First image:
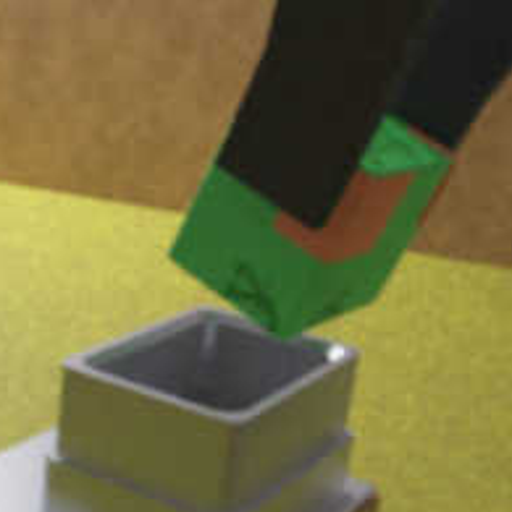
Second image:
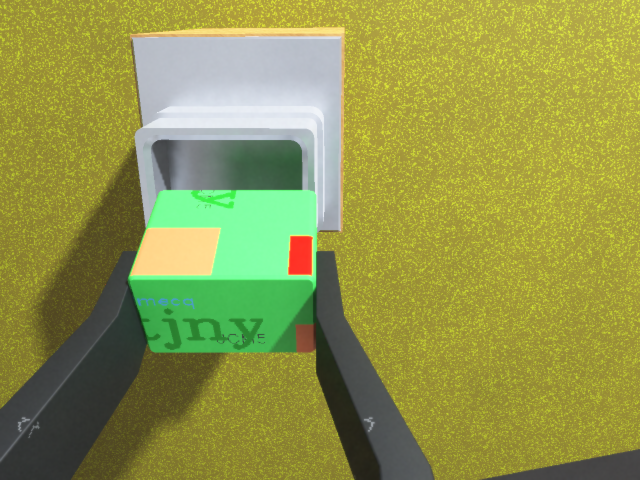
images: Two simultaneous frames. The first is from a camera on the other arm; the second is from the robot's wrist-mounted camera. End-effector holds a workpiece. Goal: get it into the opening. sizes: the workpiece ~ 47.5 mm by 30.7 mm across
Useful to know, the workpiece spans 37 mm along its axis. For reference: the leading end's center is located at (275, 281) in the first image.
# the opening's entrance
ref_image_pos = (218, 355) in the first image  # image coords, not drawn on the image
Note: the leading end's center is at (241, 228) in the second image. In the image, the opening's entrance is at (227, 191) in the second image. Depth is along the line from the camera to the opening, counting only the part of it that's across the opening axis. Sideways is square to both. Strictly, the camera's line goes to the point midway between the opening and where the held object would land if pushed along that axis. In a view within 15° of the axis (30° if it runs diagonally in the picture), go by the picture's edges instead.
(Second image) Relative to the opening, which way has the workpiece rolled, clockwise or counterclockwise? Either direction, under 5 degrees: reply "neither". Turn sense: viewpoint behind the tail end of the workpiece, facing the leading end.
neither
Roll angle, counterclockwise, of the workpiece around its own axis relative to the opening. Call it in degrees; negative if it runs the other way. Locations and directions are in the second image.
-0.7
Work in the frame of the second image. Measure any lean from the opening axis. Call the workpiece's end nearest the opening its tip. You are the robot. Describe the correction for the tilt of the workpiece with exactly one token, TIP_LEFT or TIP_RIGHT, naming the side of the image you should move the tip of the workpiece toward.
TIP_RIGHT
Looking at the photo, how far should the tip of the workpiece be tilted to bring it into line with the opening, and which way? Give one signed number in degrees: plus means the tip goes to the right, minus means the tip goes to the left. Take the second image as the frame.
12.0°
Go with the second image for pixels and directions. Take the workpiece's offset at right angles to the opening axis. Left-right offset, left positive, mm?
-10.0 mm
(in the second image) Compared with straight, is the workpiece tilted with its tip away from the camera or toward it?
It's tilted with its tip toward the camera.
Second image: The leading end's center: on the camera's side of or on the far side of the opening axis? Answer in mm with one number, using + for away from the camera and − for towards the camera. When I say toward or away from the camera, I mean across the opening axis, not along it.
2.4
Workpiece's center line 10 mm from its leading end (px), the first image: (296, 241)
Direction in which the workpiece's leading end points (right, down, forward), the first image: [-0.40, 0.79, 0.46]
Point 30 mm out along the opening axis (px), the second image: (207, 220)
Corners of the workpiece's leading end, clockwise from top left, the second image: (160, 191), (313, 191), (314, 262), (176, 262)
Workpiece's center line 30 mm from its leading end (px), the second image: (230, 298)
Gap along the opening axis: 17.1 mm
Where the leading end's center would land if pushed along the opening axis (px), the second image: (249, 211)
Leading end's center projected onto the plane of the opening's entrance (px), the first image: (264, 356)
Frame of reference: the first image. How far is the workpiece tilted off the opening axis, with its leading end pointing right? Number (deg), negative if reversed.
-18.7
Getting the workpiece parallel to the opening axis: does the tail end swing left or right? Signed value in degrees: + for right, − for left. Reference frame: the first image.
-18.7
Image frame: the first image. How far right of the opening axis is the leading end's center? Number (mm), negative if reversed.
9.7
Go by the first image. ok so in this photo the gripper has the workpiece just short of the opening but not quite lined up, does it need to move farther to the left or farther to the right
farther to the left
